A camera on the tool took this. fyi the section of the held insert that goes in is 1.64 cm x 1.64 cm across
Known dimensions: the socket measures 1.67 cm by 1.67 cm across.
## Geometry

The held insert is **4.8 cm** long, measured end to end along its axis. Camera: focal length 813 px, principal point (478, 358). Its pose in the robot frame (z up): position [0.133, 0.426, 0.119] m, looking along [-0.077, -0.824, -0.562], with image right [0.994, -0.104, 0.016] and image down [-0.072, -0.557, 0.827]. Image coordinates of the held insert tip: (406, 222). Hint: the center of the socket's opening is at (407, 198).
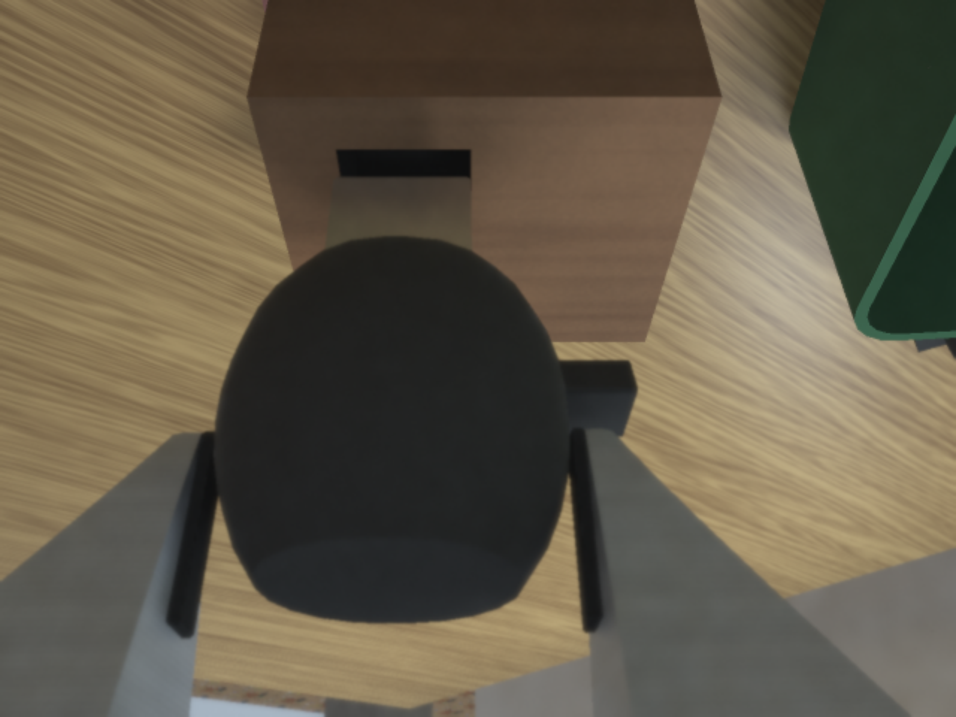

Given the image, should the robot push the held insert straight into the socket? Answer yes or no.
Yes. It's lined up and straight, so slide it straight in.
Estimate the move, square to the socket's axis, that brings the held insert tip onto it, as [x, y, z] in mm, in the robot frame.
[0.0, 0.0, 0.0]
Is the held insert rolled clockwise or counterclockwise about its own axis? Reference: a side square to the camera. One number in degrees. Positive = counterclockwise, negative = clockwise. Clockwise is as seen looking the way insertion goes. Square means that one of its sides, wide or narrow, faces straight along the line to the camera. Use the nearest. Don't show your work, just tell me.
5.2
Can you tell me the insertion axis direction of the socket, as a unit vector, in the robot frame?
[0.00, 0.00, -1.00]
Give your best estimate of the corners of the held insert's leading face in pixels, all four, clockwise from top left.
(337, 177), (467, 177), (467, 262), (352, 262)
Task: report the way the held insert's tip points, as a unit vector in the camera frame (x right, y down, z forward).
[-0.02, -0.83, 0.56]
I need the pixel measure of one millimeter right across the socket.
7.6
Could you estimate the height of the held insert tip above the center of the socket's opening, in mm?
4.4
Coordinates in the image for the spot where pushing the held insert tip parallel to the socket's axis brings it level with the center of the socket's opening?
(407, 198)
